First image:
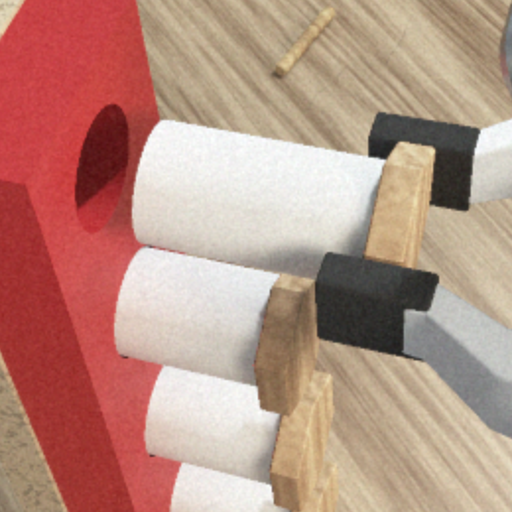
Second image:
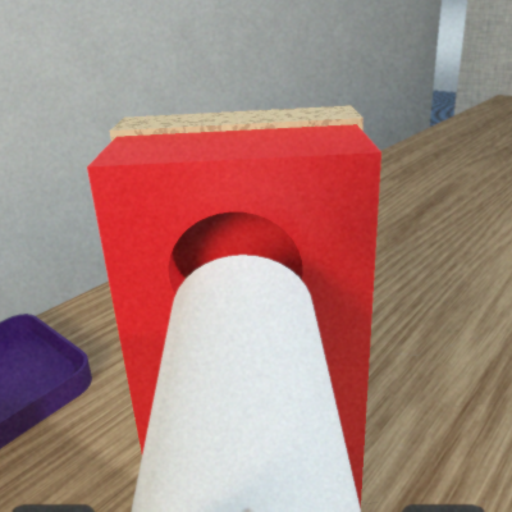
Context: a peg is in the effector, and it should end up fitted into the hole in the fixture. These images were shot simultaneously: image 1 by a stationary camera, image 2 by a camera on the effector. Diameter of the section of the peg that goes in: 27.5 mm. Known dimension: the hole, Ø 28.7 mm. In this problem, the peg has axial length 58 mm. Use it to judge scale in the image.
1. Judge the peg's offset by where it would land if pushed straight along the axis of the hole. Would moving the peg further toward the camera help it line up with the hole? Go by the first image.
Yes
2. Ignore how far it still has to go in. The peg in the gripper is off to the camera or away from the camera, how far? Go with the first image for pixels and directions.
Away from the camera, 3.3 mm.
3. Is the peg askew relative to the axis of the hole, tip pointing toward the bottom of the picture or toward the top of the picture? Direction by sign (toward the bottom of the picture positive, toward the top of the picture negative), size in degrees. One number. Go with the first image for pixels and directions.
0
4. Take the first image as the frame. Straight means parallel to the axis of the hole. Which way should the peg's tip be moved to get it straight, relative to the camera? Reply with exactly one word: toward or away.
away
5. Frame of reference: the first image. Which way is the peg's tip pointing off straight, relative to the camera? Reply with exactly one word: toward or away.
toward
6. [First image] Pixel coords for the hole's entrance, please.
(103, 168)
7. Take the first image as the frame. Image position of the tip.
(155, 182)
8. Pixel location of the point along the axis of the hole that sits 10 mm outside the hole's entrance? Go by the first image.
(145, 176)
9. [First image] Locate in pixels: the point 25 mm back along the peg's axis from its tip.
(265, 203)
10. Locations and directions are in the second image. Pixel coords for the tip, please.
(242, 316)
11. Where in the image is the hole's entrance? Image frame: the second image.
(235, 273)
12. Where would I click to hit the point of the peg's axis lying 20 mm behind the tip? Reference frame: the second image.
(244, 396)
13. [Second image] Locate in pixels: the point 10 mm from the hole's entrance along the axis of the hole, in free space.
(234, 299)
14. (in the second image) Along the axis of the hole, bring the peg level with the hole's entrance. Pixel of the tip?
(243, 285)
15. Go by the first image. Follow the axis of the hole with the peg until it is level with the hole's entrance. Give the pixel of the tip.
(108, 173)
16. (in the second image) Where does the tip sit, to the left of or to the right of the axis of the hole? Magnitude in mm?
1.7 mm right
